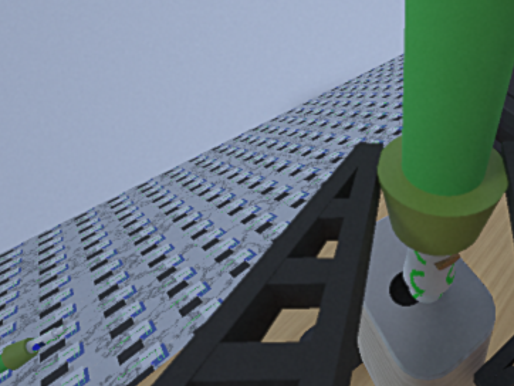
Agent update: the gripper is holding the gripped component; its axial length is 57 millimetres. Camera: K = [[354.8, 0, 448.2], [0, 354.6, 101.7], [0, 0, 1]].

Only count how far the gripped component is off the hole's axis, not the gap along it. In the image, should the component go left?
Yes
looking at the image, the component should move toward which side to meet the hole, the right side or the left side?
the left side
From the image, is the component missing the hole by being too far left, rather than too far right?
No
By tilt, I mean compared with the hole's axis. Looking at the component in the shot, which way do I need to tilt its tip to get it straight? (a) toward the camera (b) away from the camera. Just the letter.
b
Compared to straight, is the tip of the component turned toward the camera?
Yes
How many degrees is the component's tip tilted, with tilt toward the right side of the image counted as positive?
-4°
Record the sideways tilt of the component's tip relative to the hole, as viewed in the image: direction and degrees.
Left, 4°
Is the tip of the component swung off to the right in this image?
No.
